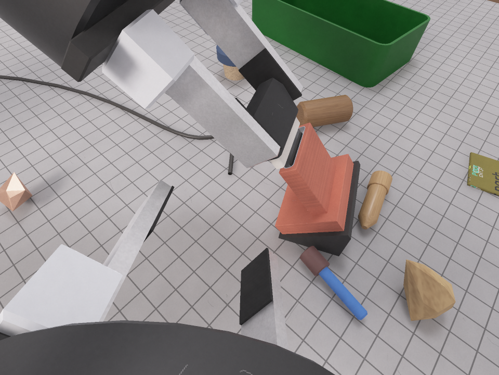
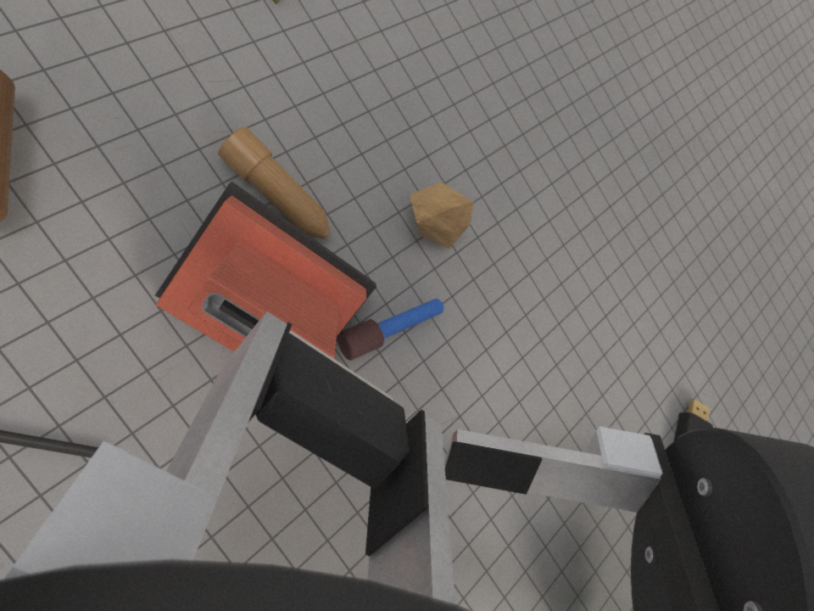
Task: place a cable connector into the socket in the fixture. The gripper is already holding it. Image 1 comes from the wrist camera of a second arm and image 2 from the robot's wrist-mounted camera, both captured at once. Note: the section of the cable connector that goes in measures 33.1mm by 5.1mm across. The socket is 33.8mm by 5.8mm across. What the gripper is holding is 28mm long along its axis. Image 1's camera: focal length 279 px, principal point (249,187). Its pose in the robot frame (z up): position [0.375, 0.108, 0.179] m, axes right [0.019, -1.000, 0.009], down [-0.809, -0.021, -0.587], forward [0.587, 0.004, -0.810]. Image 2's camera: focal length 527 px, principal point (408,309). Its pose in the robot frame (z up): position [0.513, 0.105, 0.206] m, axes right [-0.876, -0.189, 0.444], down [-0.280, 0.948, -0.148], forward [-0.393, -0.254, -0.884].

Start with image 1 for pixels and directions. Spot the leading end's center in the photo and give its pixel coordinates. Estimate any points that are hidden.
(288,144)

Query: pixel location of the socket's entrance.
(294,146)

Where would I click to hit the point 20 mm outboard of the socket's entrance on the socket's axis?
(277,120)

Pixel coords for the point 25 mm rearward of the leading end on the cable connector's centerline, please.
(261,104)

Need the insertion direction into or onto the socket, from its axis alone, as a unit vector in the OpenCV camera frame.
[0.56, 0.63, 0.54]

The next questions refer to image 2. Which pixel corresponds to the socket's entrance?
(263,334)

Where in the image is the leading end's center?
(337,371)

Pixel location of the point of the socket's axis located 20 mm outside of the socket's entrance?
(248,370)

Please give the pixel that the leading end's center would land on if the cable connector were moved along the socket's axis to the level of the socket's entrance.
(339,344)

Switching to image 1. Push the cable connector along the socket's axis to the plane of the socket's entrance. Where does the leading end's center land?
(303,165)

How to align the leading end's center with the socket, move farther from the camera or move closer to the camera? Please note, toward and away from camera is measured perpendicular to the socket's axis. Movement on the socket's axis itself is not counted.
farther

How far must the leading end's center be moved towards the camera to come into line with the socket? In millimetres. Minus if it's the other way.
-20.4

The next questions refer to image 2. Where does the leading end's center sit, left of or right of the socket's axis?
right

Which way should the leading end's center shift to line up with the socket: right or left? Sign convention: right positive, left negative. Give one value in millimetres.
-20.4
